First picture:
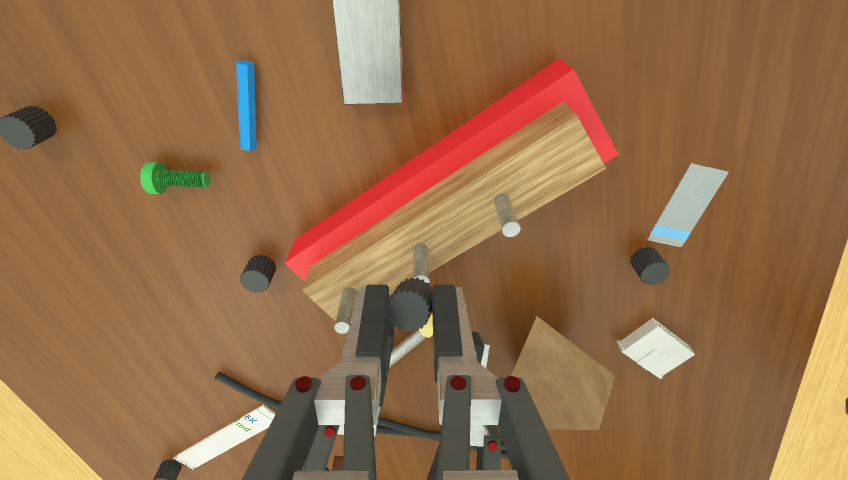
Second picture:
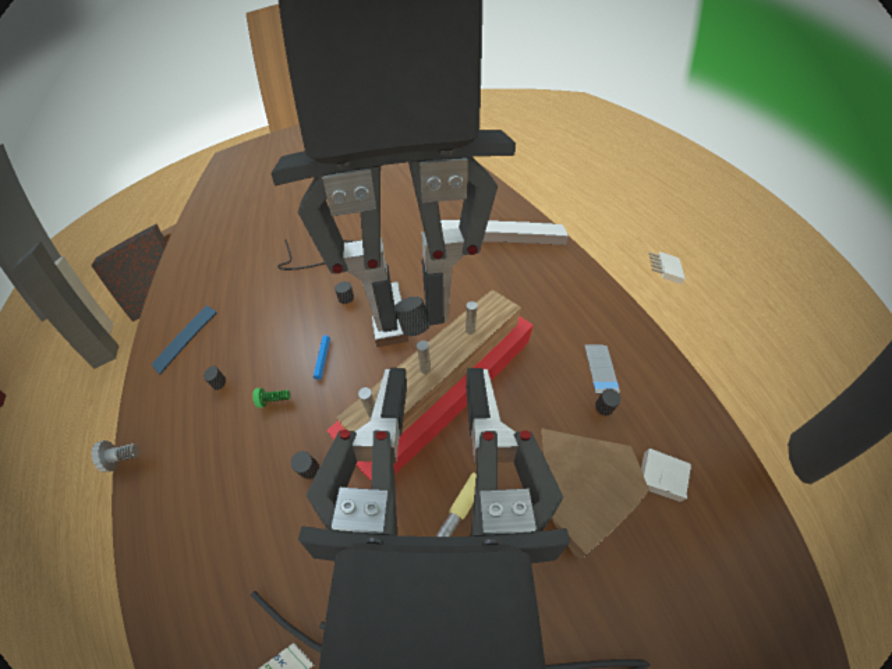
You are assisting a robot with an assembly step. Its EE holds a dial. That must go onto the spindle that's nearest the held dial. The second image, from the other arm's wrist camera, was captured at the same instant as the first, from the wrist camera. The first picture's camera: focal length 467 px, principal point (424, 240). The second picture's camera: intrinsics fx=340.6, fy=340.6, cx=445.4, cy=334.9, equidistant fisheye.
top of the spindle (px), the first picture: (421, 282)
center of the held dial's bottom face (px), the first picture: (414, 296)
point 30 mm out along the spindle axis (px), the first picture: (421, 333)
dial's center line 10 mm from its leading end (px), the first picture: (410, 306)
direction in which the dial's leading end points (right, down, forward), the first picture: [0.15, -0.23, 0.96]
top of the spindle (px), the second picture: (422, 345)
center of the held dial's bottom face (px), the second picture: (416, 327)
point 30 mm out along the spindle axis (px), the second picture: (418, 308)
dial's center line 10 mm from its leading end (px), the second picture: (411, 312)
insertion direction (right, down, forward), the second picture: [0.01, 0.63, 0.78]
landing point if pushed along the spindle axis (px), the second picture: (418, 342)
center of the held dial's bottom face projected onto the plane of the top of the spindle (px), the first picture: (415, 276)

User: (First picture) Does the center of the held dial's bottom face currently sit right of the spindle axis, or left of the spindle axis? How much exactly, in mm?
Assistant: 2.4 mm left

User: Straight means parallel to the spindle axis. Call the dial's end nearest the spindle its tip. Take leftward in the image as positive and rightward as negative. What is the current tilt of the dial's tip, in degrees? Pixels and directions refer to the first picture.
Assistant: -9°

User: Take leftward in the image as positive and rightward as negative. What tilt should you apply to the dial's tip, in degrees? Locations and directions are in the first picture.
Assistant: 9°

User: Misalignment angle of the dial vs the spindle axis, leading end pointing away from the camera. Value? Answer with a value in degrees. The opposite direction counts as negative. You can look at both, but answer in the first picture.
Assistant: 19

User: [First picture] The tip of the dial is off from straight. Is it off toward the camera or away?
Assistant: away

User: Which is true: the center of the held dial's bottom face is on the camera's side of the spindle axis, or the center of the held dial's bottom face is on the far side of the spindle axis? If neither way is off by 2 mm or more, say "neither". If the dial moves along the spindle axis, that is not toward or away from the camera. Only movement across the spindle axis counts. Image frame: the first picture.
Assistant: camera's side

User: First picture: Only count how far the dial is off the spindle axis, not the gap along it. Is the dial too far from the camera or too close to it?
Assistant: Too close to the camera, by 2.7 mm.

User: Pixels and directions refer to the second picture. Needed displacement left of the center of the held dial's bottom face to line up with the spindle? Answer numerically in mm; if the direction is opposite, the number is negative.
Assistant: -2.5

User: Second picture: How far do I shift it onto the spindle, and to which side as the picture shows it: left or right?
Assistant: 2.5 mm to the right

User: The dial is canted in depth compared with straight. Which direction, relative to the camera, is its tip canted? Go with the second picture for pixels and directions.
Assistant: Toward the camera

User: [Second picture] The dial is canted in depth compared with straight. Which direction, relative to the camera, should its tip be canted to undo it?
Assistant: Away from the camera
